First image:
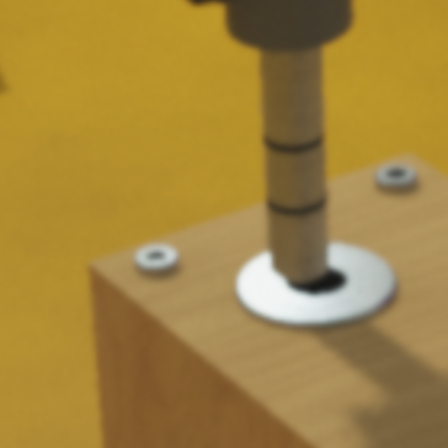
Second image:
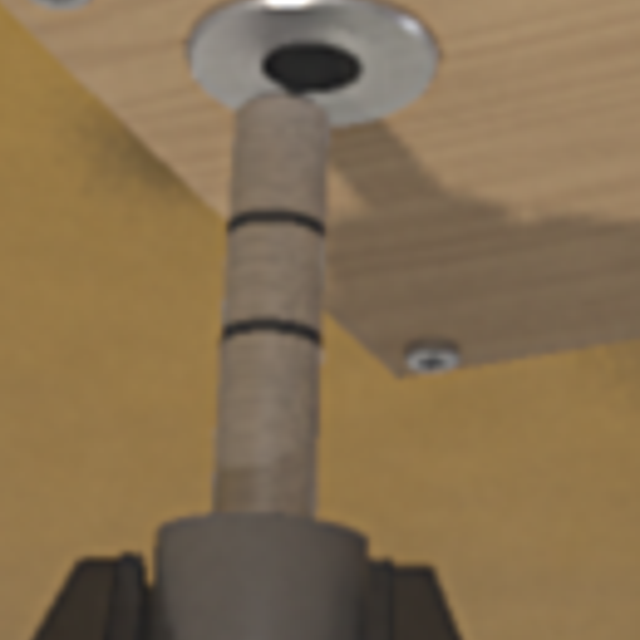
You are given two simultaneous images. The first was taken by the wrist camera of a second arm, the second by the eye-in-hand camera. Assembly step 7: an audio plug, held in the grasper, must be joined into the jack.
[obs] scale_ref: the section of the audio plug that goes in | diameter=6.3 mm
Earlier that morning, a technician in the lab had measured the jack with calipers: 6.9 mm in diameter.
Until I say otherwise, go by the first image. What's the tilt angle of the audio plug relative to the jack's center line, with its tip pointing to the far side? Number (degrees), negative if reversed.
+3

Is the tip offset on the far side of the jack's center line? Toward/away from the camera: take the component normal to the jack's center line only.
no

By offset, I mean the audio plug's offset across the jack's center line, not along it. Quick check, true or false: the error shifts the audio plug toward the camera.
True

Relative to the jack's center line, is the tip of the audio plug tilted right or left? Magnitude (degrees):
0 degrees
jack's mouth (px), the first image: (316, 281)
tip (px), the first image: (299, 272)
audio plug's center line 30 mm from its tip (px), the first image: (289, 21)
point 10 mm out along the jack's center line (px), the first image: (312, 198)
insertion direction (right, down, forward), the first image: [0.12, 0.84, 0.53]
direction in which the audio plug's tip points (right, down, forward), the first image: [0.12, 0.81, 0.58]
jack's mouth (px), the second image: (311, 67)
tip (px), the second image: (282, 105)
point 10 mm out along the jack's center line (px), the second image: (307, 199)
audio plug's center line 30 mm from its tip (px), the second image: (262, 539)
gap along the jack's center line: 0.2 cm
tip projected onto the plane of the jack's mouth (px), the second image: (283, 78)
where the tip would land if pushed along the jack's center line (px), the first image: (300, 290)

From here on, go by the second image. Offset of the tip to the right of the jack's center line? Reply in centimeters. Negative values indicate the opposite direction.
-0.2

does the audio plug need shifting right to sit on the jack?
yes
